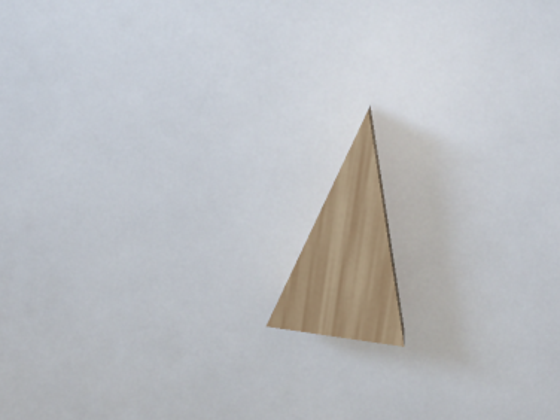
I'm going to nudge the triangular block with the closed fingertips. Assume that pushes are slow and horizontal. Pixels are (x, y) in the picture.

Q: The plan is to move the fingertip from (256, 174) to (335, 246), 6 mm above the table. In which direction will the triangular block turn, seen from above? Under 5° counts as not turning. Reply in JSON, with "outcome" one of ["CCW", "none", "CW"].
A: {"outcome": "none"}
